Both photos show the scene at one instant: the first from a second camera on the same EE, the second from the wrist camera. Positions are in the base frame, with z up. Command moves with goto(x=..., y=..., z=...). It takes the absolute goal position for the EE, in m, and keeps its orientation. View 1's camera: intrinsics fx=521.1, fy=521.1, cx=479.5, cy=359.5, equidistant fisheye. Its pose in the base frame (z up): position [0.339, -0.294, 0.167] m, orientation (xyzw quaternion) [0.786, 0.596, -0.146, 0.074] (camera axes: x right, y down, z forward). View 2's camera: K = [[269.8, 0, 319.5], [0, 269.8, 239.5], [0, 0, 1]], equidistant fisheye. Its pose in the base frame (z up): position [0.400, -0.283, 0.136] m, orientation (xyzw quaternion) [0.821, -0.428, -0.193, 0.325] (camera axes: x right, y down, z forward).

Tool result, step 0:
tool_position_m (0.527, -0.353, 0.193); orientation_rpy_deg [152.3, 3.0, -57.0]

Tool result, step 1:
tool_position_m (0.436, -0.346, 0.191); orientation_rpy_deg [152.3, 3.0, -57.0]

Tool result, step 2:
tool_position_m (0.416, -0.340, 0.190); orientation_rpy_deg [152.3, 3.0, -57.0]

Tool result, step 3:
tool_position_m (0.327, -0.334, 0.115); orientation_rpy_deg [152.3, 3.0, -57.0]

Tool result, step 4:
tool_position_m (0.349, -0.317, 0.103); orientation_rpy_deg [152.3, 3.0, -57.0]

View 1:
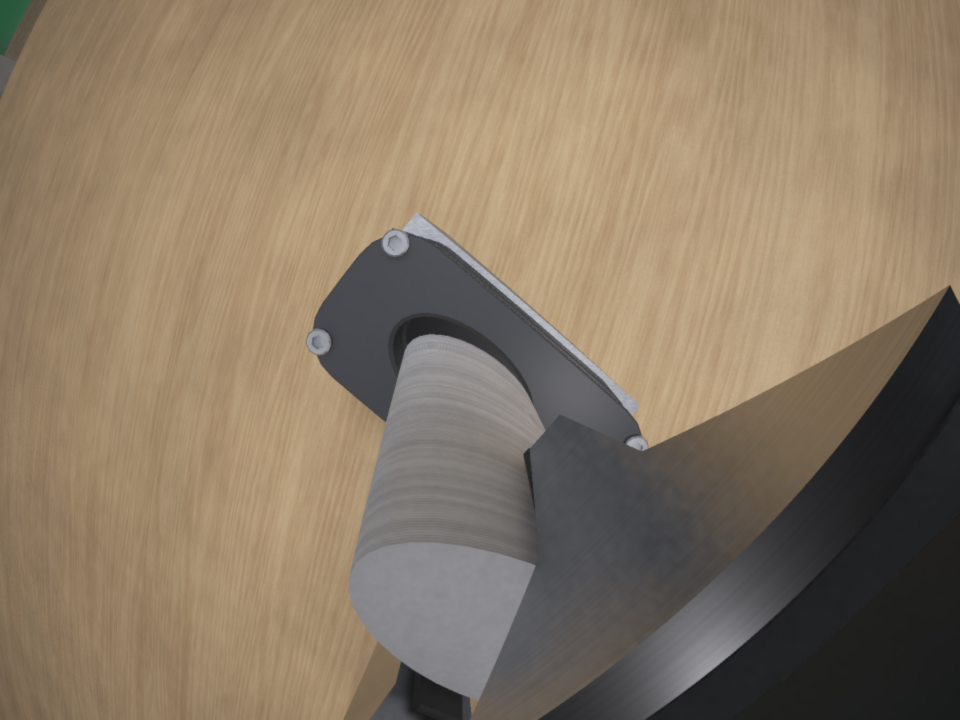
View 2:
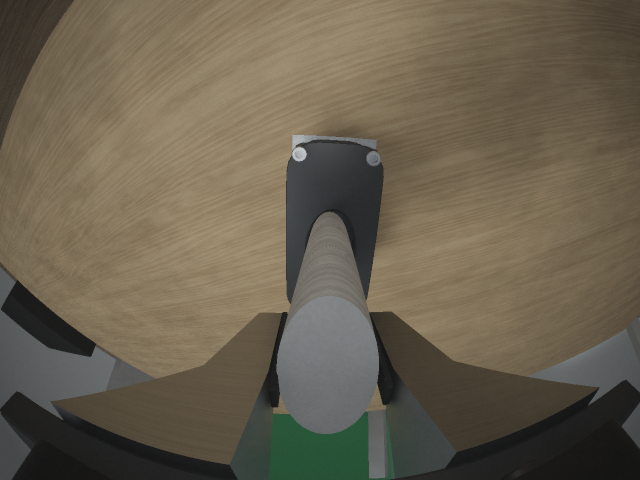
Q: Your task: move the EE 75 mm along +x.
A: goto(x=0.424, y=-0.317, z=0.103)

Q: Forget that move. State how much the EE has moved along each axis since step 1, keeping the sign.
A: (-0.087, 0.029, -0.088)

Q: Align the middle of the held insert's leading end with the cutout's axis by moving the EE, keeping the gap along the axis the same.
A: goto(x=0.347, y=-0.319, z=0.104)
